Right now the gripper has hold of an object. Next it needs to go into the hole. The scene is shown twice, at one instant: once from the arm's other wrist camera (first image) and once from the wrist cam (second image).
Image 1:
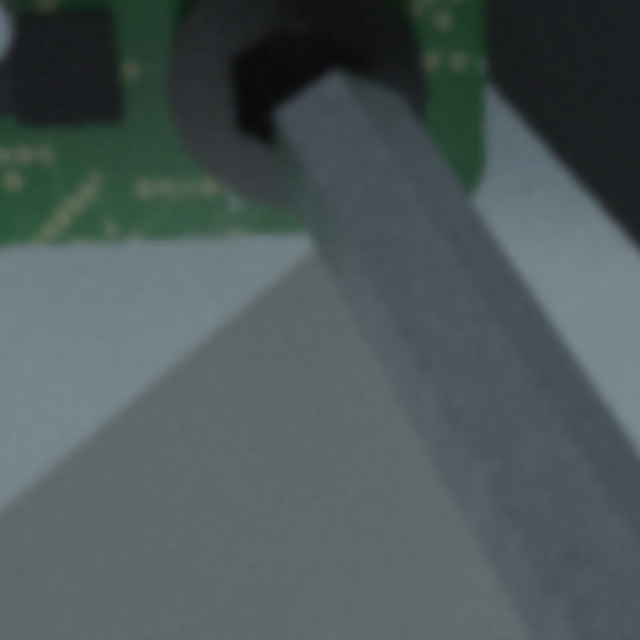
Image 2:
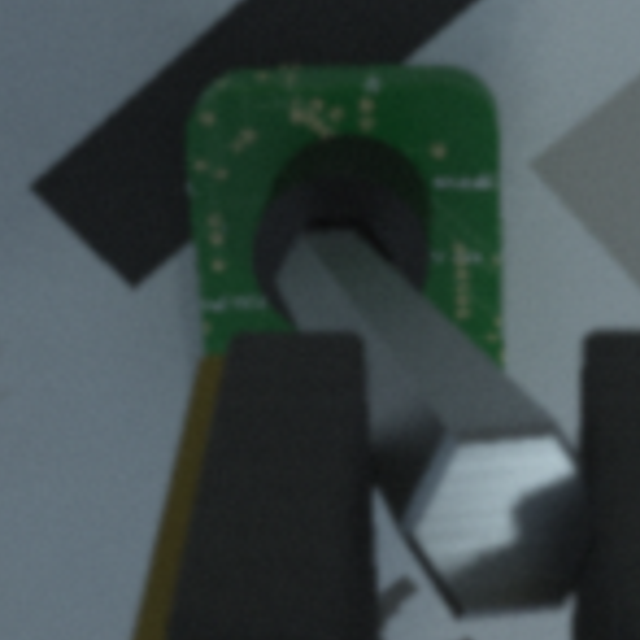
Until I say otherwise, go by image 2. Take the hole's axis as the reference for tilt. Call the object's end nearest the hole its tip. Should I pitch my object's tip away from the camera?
No.
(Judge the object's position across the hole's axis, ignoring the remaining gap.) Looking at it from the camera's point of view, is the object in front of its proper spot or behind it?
front
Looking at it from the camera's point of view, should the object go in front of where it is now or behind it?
behind
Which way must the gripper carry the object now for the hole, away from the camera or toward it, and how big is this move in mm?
Away from the camera, 2.1 mm.
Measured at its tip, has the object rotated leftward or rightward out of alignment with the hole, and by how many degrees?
Leftward, 8°
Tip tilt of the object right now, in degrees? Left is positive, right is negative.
+8°
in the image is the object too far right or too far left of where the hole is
too far left
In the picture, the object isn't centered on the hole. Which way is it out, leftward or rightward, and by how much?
Leftward, 1.0 mm
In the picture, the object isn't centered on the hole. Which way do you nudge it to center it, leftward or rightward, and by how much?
Rightward, 1.0 mm
